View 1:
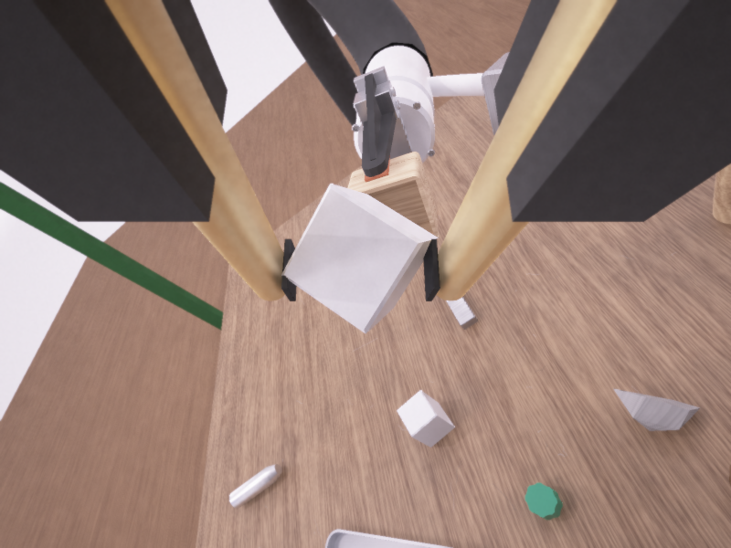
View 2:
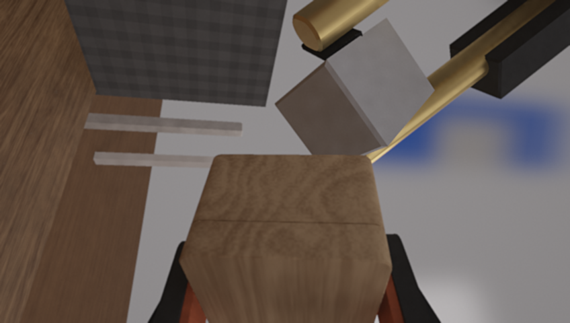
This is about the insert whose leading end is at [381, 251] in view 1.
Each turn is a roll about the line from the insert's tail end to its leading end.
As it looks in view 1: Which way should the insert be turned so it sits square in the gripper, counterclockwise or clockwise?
Counterclockwise
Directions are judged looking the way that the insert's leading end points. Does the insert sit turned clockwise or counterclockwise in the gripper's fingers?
Clockwise
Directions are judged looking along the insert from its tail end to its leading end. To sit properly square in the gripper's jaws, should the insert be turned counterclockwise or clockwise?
Counterclockwise
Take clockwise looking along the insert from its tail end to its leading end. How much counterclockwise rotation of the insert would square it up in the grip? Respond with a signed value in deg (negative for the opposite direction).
31.2
